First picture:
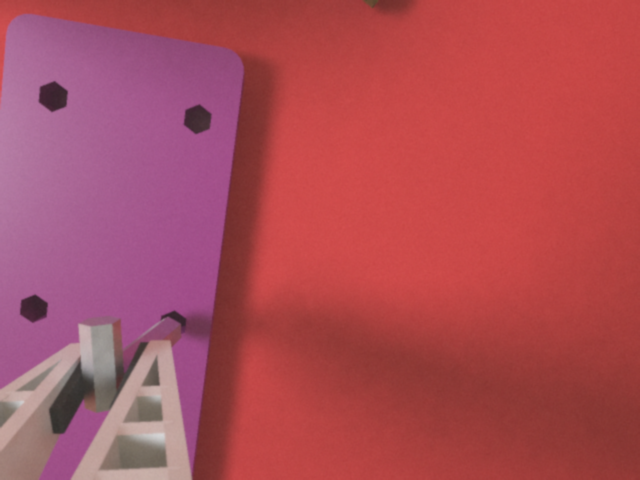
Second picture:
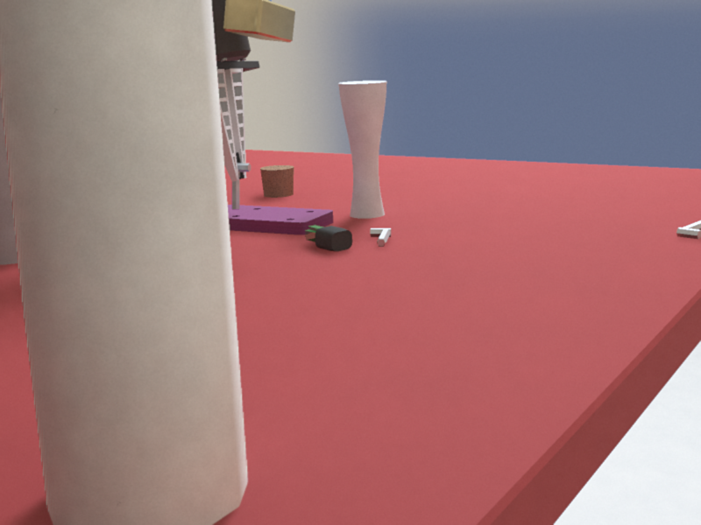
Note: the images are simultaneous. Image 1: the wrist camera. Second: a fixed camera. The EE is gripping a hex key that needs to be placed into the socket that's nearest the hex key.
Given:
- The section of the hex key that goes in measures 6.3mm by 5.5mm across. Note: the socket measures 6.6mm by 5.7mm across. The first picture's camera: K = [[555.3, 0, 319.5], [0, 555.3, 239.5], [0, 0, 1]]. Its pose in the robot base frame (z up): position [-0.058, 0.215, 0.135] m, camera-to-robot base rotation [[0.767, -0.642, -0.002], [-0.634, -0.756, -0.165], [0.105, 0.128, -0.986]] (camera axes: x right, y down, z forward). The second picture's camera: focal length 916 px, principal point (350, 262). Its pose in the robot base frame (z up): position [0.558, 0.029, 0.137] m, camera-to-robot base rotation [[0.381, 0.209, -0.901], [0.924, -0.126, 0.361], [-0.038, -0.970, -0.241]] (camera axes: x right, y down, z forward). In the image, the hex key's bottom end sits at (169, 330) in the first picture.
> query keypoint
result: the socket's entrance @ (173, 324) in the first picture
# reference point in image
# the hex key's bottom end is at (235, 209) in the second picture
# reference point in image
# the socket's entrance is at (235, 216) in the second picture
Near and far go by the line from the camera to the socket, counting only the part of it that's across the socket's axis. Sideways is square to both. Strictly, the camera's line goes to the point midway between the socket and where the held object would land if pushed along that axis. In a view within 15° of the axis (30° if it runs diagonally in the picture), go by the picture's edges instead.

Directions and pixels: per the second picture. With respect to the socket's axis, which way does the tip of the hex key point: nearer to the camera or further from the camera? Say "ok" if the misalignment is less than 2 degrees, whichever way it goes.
Nearer

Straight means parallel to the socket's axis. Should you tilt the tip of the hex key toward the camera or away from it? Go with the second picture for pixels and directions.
away

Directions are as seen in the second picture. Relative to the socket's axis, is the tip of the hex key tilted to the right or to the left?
Left

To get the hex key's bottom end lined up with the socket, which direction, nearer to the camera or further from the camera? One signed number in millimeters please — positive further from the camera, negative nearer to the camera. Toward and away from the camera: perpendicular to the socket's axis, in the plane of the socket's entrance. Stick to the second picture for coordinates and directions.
0.0

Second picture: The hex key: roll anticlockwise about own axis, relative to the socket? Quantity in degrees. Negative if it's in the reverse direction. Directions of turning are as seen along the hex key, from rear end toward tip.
9
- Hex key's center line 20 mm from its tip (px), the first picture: (132, 362)
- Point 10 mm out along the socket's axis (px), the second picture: (235, 202)
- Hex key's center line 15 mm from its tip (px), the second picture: (235, 189)
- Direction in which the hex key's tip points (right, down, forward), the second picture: [-0.01, 1.00, 0.07]
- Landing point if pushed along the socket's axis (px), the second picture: (236, 216)
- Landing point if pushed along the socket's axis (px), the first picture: (172, 323)

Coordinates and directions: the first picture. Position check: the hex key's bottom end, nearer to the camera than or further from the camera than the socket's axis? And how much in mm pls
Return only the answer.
0.1 mm nearer
